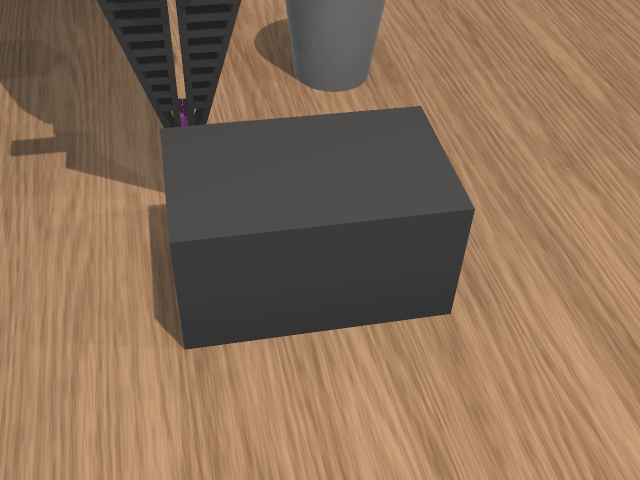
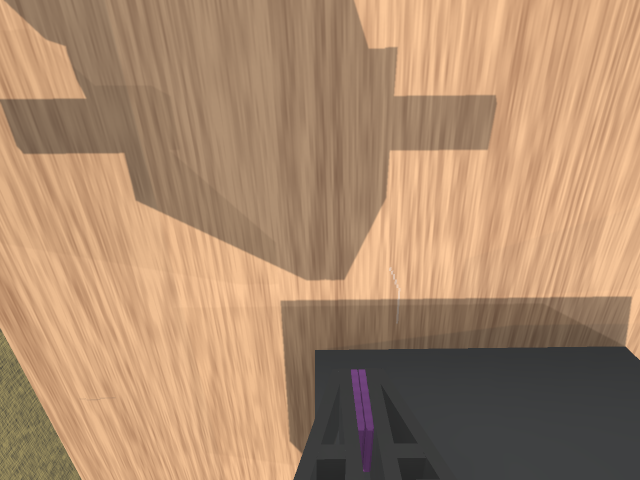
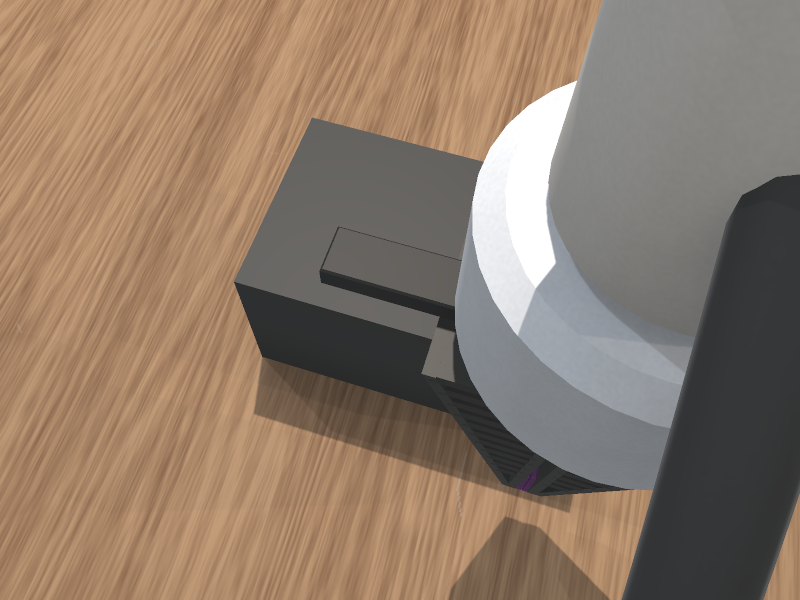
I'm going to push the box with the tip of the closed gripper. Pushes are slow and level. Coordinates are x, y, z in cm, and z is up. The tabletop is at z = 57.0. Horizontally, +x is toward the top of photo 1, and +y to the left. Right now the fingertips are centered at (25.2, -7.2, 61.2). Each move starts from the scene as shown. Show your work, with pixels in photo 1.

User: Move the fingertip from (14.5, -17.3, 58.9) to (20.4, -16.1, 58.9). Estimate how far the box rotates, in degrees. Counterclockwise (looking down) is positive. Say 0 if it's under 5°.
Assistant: Center of mass: (307, 222)
Path: (400, 338) to (366, 240)
Looking along the push, its line passes 2.8 cm right of the center of mass.
Pushing on the right turns it counterclockwise.
Answer: 19

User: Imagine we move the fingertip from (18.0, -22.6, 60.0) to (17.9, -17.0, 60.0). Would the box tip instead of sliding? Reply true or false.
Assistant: Center of mass: (307, 222)
Path: (517, 262) to (391, 260)
The push is 3.0 cm up, and the edge of the base is 7.0 cm past the center of mass.
Tipping takes table friction over about 2.3, and most tables have less.
Answer: false

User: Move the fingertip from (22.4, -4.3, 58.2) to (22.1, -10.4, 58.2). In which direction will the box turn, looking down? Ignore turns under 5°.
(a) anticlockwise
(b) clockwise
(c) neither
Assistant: Center of mass: (307, 222)
Path: (126, 216) to (249, 223)
Looking along the push, its line passes 1.9 cm left of the center of mass.
Pushing on the left turns it clockwise.
Answer: b

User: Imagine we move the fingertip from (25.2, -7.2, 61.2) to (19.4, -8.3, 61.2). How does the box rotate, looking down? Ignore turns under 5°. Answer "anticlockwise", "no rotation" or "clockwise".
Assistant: Center of mass: (307, 222)
Path: (186, 136) to (195, 214)
Looking along the push, its line passes 5.0 cm right of the center of mass.
Pushing on the right turns it counterclockwise.
Answer: anticlockwise

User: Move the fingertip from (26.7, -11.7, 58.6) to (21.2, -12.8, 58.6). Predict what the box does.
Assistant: Center of mass: (307, 222)
Path: (279, 160) to (298, 232)
Looking along the push, its line passes 0.2 cm right of the center of mass.
That leaves almost no lever to turn it.
Answer: It slides along with almost no turn.

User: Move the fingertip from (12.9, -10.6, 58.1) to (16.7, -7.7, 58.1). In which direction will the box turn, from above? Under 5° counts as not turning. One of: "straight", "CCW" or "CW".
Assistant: Center of mass: (307, 222)
Path: (239, 376) to (179, 304)
Looking along the push, its line passes 6.4 cm left of the center of mass.
Pushing on the left turns it clockwise.
Answer: CW
